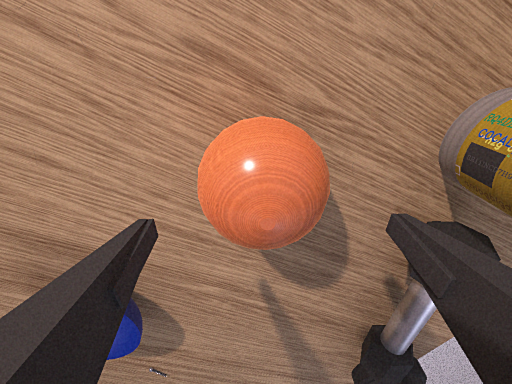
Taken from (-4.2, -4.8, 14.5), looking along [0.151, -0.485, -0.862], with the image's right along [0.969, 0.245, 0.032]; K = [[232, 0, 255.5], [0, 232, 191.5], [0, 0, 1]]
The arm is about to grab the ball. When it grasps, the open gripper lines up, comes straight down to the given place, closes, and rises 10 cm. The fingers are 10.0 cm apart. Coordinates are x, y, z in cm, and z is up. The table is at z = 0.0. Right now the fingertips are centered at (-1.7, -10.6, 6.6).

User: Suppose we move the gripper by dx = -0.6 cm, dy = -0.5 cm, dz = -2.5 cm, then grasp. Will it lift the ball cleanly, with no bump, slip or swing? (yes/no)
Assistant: yes

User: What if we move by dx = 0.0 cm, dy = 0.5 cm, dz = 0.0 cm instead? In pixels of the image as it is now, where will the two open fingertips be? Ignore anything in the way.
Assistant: (156, 217) and (394, 212)

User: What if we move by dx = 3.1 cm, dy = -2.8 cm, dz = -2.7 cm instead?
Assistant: (223, 242) and (385, 238)

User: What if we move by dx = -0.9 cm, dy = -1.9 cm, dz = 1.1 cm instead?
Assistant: (124, 274) and (359, 268)
